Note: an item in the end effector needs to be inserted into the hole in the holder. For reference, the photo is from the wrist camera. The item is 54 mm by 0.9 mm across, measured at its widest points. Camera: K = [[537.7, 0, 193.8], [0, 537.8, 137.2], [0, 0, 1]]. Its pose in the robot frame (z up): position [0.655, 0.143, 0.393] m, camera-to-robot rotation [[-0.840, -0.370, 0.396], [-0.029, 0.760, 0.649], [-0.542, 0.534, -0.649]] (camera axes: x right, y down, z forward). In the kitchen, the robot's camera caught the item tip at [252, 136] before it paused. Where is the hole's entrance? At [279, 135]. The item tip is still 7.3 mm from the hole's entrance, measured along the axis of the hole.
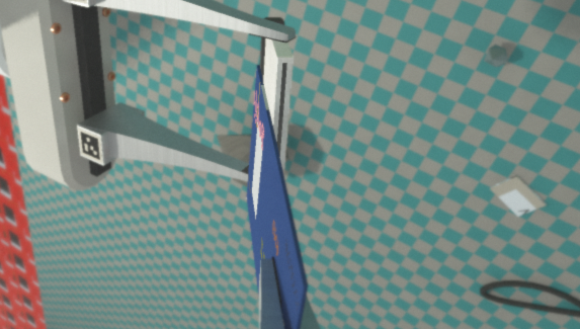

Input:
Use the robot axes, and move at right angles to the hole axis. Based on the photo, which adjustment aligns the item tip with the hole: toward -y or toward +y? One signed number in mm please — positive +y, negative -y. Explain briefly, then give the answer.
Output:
Move to the right ≈ 9.2 mm, along [-0.80, -0.26, -0.54]
Move further from the camera ≈ 5.8 mm, along [-0.32, 0.95, 0.03]
y: 9.2 × -0.26 + 5.8 × 0.95 = 3.1 mm
=> 3.1

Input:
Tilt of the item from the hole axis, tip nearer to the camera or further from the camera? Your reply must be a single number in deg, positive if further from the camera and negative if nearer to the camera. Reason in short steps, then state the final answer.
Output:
If it were straight, the item would be seen about 29° from end-on
It's seen about 35° from end-on
Its rear end leans 35 - 29 = 6° further from the camera, so its tip points nearer to the camera
=> -6

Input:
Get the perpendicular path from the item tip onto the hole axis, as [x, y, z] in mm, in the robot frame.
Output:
[-9.2, 3.1, -4.8]

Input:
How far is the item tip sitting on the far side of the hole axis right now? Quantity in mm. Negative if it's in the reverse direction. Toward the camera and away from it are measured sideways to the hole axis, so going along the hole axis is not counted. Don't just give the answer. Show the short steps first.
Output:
Tip at [252, 136], hole at [279, 135]
Gap along the axis ≈ 7.3 mm
Pushed straight in, it lands at [250, 126]
Its miss has a component of 14.4 px nearer to the camera
Scale that way ≈ 2.49 px/mm
Offset = 14.4 / 2.49 = 5.8 mm
=> -5.8

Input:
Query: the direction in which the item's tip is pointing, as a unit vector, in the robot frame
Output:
[0.54, 0.10, -0.84]

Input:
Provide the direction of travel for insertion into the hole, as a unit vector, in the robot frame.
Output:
[0.51, 0.20, -0.84]

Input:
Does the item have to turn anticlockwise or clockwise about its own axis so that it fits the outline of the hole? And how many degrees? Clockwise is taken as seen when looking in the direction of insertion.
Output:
1 degree anticlockwise

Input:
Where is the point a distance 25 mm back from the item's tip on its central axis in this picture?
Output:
[259, 183]

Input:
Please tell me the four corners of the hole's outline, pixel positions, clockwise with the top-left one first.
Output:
[282, 64], [287, 64], [277, 197], [273, 197]

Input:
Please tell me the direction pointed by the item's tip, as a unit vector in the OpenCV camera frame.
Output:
[0.00, -0.57, 0.82]

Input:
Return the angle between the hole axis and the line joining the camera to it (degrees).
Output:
30

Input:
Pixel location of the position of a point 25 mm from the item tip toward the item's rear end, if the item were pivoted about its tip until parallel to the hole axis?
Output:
[258, 176]

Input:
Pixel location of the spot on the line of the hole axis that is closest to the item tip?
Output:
[282, 145]
